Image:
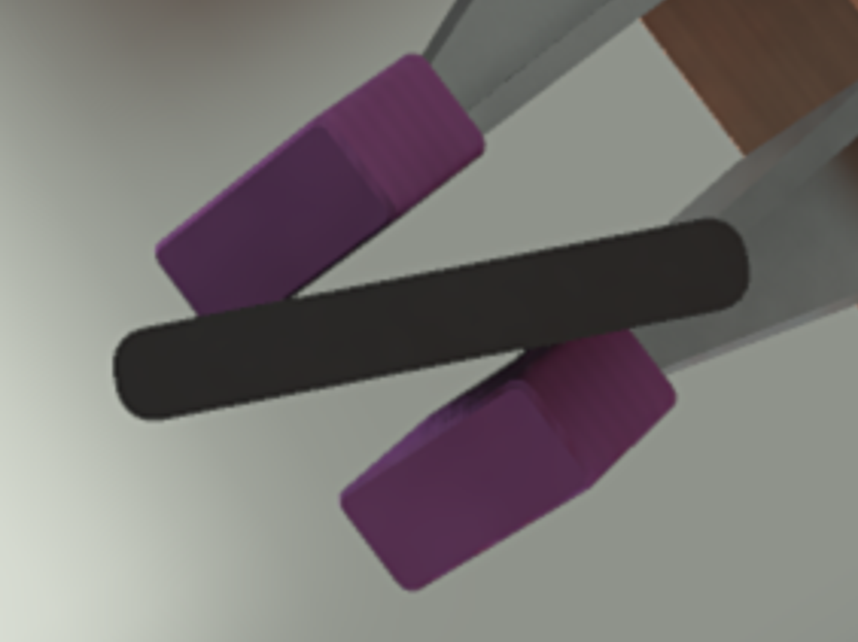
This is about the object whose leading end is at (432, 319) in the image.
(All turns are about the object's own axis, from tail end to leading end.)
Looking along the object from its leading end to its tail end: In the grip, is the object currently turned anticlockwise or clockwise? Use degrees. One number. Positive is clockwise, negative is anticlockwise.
26

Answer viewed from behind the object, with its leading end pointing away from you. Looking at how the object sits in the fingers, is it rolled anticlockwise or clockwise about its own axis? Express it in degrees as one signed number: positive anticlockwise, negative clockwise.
26

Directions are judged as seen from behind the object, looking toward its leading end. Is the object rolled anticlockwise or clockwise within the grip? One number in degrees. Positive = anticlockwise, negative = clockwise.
26

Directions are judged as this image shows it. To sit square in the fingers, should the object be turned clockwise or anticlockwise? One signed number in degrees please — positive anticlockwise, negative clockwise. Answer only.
26
